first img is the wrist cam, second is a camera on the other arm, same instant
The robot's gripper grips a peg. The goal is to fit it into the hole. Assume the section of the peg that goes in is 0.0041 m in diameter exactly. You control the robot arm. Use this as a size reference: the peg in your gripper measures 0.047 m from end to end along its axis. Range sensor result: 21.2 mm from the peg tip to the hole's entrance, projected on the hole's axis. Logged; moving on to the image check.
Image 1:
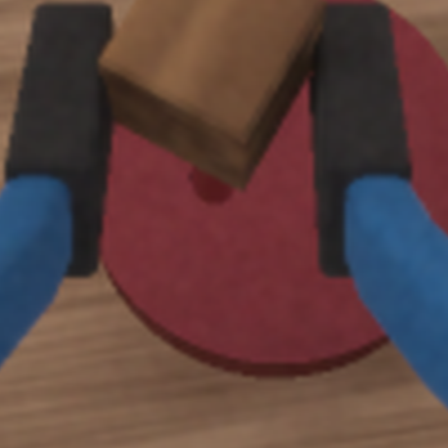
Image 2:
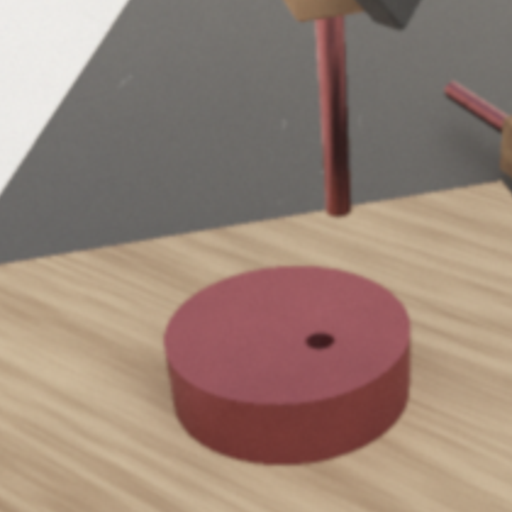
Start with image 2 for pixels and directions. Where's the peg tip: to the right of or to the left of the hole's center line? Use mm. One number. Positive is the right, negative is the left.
4

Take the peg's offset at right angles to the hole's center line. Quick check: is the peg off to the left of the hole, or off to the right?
It's off to the right.

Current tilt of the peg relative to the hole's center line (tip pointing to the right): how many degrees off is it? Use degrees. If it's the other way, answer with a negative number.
1

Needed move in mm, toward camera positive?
4 mm

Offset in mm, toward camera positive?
-4 mm
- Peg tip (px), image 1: (214, 183)
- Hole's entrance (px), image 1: (214, 176)
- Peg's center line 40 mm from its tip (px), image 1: (213, 59)
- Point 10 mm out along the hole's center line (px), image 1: (213, 153)
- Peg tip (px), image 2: (339, 211)
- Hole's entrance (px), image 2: (320, 341)
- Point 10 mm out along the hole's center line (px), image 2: (317, 288)
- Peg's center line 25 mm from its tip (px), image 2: (331, 47)
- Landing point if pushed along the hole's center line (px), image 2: (342, 327)
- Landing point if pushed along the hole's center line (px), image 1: (216, 227)
